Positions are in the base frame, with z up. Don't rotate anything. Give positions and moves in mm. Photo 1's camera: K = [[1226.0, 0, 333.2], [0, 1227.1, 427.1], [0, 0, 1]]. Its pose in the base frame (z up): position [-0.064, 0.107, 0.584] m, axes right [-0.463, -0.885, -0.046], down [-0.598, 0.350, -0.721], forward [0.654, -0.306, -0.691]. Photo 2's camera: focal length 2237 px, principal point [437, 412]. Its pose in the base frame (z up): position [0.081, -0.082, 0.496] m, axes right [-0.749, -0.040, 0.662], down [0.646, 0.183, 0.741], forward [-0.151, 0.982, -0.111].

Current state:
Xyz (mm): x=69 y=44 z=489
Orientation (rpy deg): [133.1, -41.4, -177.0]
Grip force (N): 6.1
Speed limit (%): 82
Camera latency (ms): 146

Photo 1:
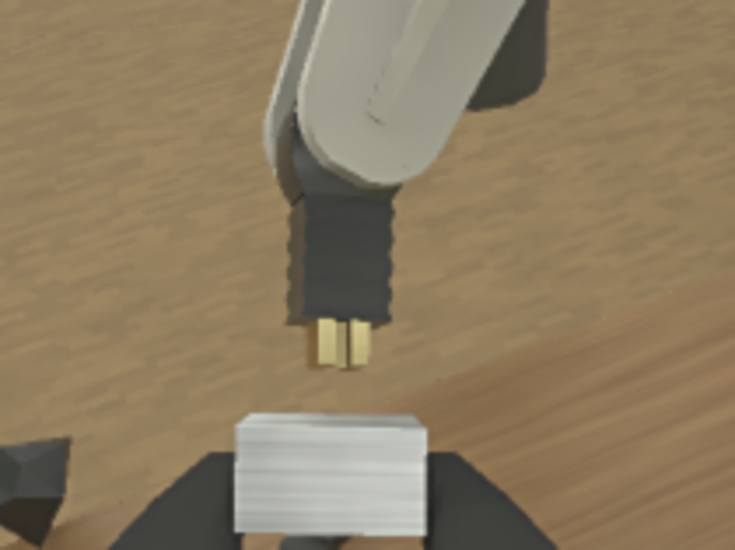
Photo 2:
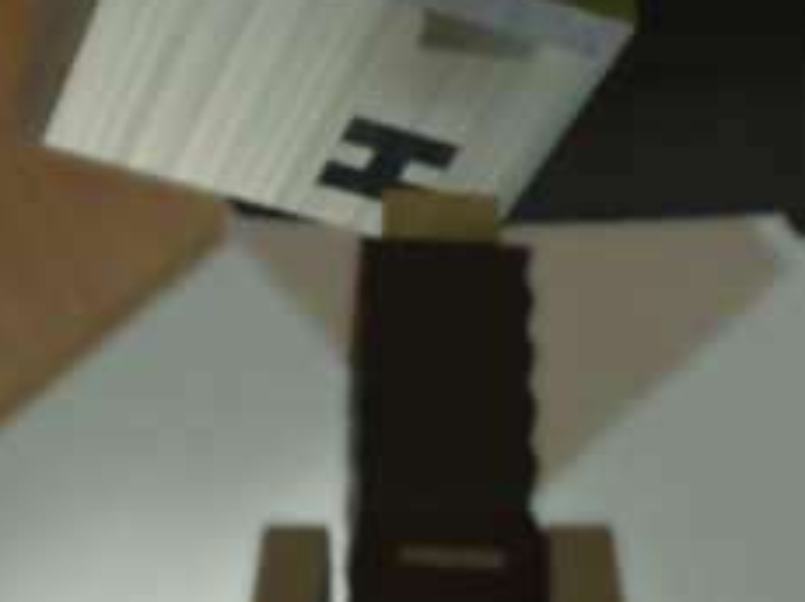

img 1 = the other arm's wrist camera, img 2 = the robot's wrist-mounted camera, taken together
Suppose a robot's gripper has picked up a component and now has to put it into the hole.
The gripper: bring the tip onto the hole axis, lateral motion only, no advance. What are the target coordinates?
x=72 y=47 z=488
